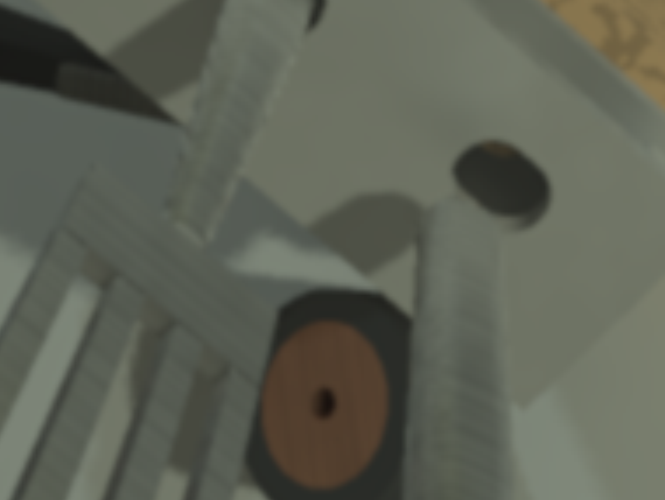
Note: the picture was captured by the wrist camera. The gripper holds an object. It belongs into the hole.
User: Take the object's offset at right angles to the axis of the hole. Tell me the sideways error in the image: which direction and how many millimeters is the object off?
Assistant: Left, 4.4 mm
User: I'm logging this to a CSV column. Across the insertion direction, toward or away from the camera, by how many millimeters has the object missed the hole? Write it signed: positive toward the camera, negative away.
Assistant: 1.6
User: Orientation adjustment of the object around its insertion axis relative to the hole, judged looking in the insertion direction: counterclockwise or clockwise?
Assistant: clockwise
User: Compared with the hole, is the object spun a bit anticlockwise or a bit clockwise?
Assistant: anticlockwise
